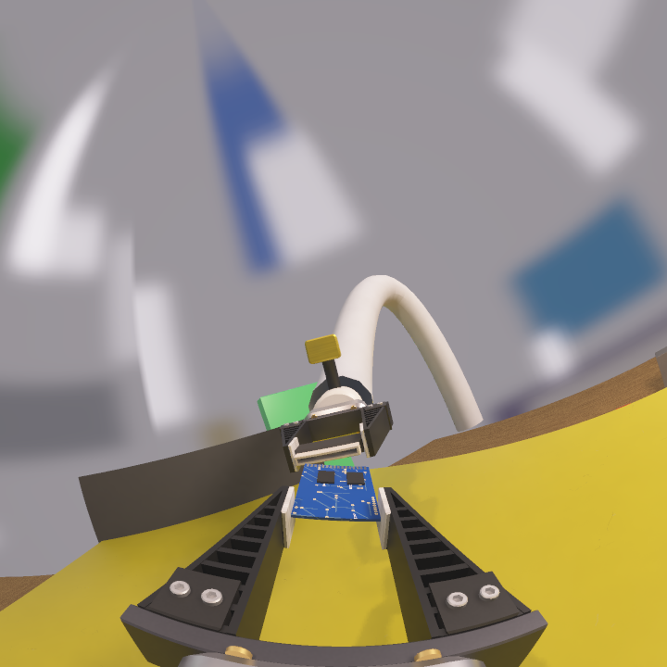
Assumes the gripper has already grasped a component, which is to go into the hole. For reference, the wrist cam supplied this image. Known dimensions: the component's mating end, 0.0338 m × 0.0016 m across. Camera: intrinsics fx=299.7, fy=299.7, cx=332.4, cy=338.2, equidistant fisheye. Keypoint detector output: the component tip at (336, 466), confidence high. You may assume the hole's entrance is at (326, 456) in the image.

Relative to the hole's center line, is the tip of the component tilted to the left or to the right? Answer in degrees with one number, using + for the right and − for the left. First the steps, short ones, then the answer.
Tip at (336, 466)
50 mm back along its center line: (335, 517)
If it were straight, that would be at (322, 511)
The difference has a component of 14.8 px to the right
At about 2.64 px/mm, that's 14.8 / 2.64 = 5.6 mm
Its tail end leans asin(5.6 / 50) = 6° that way, so its tip points to the left
So: -6
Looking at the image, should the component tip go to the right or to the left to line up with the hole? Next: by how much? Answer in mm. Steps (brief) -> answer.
Tip at (336, 466), hole at (326, 456)
Gap along the axis ≈ 10.8 mm
Pushed straight in, it lands at (338, 460)
Its miss has a component of 12.5 px to the right
Scale that way ≈ 1.76 px/mm
Offset = 12.5 / 1.76 = 7.1 mm
So: Left, 7.1 mm
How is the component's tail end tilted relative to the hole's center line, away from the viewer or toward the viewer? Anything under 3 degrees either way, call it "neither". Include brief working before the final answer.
If it were straight, the component would be seen about 22° from end-on
It's seen about 24° from end-on
Its tail end leans 24 - 22 = 2° away from the viewer, so its tip points toward the viewer
So: neither
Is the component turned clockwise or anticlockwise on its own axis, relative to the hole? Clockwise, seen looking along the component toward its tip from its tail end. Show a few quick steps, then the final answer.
Across its tip, its midline runs from (304, 464) to (368, 467)
Matched to the hole, that would run from (306, 472) to (367, 459)
So it's rolled about 17° clockwise
So: Clockwise
